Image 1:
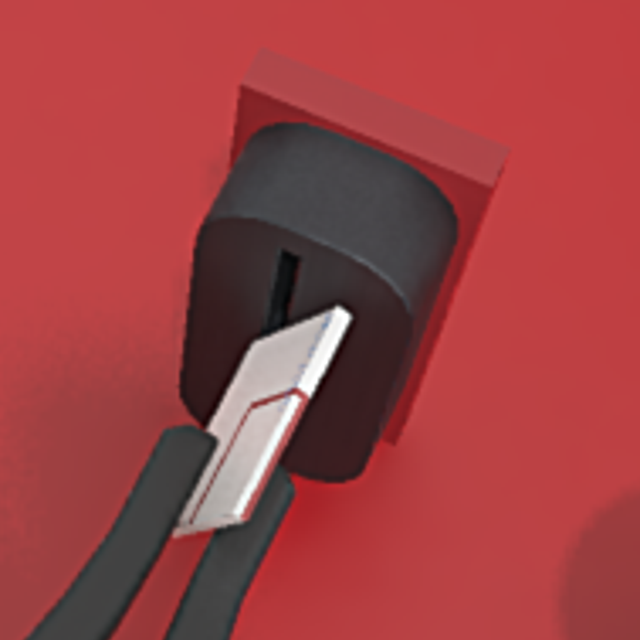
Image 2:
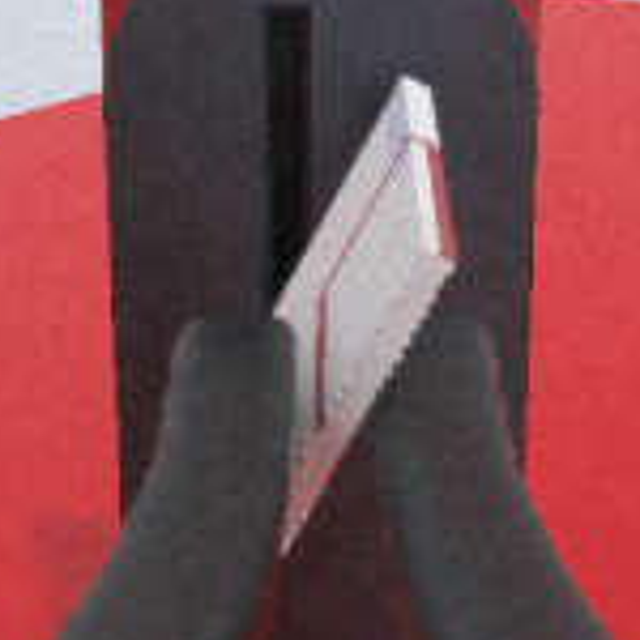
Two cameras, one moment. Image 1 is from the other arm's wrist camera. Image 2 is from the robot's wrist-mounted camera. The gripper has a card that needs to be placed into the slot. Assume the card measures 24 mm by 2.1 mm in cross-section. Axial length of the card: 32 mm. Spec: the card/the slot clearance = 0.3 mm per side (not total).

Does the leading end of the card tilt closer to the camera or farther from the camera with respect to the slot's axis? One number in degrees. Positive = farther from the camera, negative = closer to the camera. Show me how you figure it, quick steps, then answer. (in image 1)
Leading end at (300, 329)
30 mm back along its center line: (204, 514)
If it were straight, that would be at (207, 509)
The difference has a component of 6.4 px farther from the camera
At about 2.93 px/mm, that's 6.4 / 2.93 = 2.2 mm
Its back end leans asin(2.2 / 30) = 4° that way, so its leading end points closer to the camera
Answer: -4

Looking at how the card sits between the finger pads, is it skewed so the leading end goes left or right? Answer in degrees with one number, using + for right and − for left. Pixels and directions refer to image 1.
0

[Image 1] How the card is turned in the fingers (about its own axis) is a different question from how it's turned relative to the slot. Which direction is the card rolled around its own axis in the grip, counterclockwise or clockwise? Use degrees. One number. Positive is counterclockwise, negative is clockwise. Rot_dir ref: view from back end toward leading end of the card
-27

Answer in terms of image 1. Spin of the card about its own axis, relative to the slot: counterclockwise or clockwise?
Clockwise

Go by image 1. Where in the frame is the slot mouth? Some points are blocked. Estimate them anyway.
(279, 302)

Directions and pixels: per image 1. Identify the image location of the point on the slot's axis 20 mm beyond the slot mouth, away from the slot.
(217, 420)

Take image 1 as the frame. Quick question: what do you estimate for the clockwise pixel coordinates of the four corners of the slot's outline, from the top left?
(280, 250), (298, 258), (279, 349), (262, 341)

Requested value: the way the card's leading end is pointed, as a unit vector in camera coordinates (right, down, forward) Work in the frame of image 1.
[0.46, -0.85, 0.28]

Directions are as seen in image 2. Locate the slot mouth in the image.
(286, 178)

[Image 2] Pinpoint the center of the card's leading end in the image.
(339, 220)

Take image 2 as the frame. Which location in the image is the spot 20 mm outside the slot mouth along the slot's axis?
(282, 265)

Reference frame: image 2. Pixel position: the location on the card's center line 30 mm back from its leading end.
(340, 408)

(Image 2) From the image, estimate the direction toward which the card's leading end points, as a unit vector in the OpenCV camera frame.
[0.00, -0.39, 0.92]

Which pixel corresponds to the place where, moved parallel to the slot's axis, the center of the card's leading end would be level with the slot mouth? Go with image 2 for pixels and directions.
(339, 216)

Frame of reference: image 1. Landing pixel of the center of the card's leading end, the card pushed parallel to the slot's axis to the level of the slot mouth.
(303, 324)
